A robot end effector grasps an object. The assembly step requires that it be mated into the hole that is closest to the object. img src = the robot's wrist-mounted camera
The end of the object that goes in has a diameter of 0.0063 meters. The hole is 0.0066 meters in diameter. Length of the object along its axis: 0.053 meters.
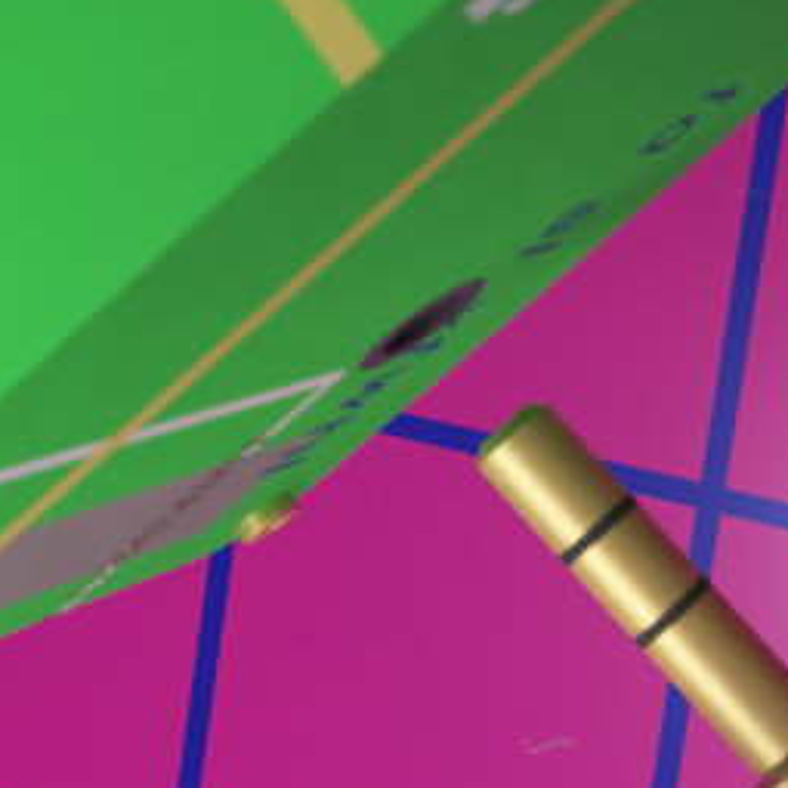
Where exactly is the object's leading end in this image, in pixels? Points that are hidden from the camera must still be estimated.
(504, 425)

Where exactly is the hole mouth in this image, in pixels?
(422, 324)

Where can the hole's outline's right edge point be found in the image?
(463, 295)

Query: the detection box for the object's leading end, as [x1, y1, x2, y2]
[479, 403, 529, 447]

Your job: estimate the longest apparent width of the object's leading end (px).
67

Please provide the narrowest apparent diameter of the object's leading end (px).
3

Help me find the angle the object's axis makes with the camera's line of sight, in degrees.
88

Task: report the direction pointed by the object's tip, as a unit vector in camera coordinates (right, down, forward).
[-0.67, -0.74, -0.02]

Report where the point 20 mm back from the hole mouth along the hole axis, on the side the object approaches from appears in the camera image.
(596, 559)

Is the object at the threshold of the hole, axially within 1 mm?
no

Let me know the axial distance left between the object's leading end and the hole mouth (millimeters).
9

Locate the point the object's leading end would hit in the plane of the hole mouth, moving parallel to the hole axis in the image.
(426, 320)

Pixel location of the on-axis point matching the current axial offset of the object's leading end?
(500, 429)

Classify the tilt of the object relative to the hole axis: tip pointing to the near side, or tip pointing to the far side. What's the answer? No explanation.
near side

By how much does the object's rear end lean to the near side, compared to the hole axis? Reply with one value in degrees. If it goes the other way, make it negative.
-5

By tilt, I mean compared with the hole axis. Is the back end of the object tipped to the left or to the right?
right

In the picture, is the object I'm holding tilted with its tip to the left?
Yes
